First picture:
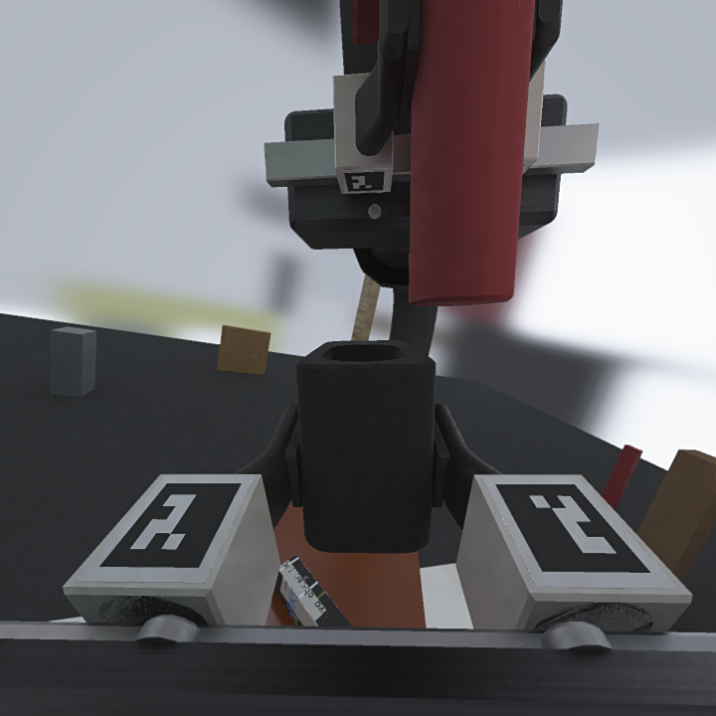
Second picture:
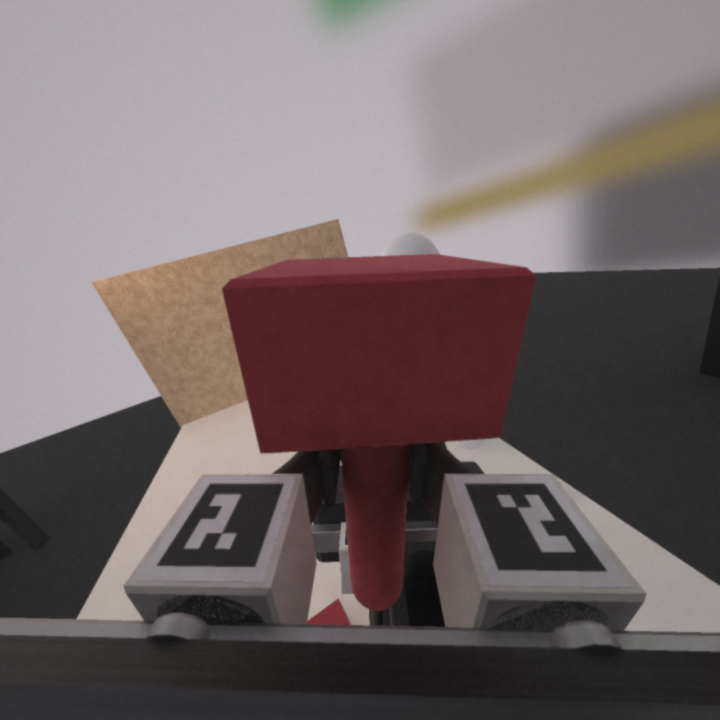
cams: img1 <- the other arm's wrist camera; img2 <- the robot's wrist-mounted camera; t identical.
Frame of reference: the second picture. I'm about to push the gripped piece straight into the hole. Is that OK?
Not yet. Roll the gripped piece 2.8° clockwise, as seen from its back end. Shift the gripped piece 20.9 mm right and 3.0 mm towards the camera. Then slide it straight in.
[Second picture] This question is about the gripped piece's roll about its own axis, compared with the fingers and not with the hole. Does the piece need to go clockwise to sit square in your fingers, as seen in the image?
Yes
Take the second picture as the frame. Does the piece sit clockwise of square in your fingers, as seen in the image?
No
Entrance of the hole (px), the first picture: (363, 350)
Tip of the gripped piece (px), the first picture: (452, 304)
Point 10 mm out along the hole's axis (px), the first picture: (363, 311)
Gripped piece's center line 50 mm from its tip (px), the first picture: (462, 38)
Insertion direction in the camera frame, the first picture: [0.01, 0.99, 0.15]
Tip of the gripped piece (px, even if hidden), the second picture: (374, 558)
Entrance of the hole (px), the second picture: (435, 601)
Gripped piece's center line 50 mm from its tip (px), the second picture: (372, 441)
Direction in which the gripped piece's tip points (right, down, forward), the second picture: [0.03, 0.91, 0.40]
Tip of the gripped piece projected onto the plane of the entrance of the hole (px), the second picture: (374, 577)
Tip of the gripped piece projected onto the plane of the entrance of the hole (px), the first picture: (450, 354)
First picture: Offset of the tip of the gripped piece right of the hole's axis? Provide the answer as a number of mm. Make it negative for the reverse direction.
+20.6
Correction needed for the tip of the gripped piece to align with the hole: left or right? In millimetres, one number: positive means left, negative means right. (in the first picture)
+20.6
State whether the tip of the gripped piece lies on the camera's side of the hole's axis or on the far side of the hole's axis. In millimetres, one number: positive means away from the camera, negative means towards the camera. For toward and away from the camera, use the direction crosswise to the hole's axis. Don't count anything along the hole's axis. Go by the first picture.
-4.6
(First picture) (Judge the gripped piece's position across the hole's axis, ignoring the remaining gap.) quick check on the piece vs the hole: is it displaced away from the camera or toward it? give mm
toward the camera, 4.6 mm
